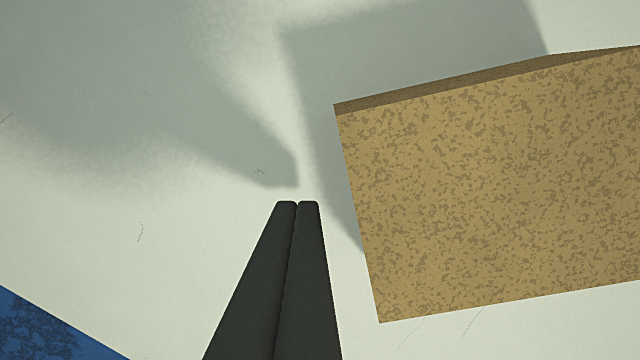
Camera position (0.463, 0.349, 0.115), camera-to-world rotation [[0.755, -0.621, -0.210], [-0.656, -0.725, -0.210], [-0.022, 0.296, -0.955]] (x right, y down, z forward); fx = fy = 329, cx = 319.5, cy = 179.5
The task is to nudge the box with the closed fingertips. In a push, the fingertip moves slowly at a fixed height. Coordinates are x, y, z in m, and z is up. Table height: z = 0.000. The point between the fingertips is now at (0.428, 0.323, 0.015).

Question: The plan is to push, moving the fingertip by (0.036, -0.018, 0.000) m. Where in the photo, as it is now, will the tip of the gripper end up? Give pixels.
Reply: (419, 185)

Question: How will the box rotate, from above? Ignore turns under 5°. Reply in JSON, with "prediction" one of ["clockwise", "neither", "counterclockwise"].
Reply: {"prediction": "neither"}
